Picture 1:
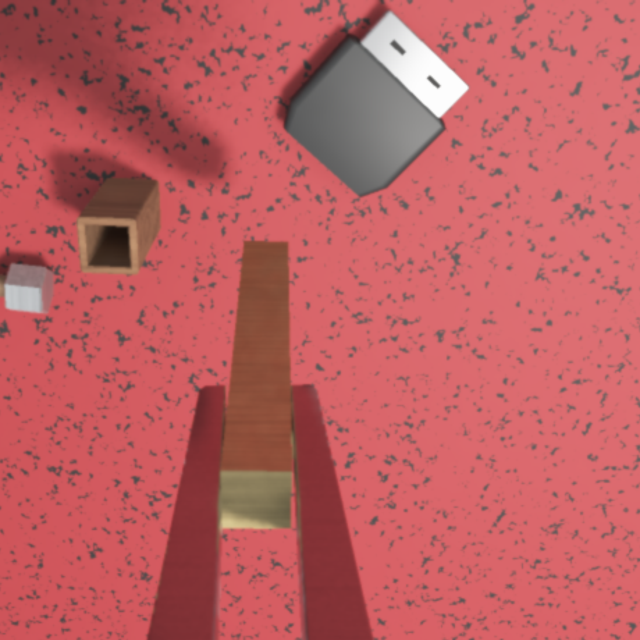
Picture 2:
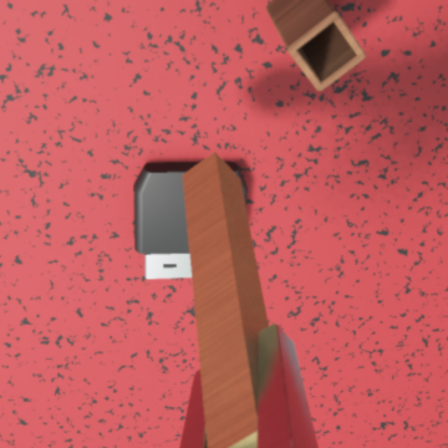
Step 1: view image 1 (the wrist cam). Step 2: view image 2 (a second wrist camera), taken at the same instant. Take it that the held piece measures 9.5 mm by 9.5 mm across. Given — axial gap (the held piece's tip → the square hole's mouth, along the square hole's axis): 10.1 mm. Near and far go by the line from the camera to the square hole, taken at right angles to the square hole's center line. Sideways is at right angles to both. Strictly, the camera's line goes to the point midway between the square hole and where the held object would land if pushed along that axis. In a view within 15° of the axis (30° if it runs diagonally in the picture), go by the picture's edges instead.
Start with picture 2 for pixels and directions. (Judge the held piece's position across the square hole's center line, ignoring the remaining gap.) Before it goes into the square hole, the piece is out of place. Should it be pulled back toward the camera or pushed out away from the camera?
Pulled back

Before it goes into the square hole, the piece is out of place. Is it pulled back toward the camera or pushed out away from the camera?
Pushed out

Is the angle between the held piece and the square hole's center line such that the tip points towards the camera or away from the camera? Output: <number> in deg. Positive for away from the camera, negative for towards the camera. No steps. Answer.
-1

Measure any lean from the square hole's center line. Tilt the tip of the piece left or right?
Left

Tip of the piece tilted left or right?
Right

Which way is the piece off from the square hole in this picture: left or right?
left

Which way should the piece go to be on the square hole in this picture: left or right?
right
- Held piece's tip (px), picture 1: (266, 261)
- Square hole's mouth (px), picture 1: (107, 246)
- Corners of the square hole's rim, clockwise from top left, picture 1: (83, 225), (128, 226), (130, 268), (87, 266)
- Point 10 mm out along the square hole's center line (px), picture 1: (97, 263)
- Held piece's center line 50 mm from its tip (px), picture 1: (261, 378)
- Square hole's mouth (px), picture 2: (327, 53)
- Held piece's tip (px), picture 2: (211, 177)
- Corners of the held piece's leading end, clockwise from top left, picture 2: (182, 175), (215, 151), (240, 179), (208, 202)
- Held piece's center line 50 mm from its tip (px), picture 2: (232, 319)
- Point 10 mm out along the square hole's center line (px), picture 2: (338, 70)
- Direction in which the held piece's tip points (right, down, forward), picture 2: [-0.11, -0.63, 0.77]
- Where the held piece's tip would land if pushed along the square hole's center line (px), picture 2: (206, 156)
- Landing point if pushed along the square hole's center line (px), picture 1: (269, 244)
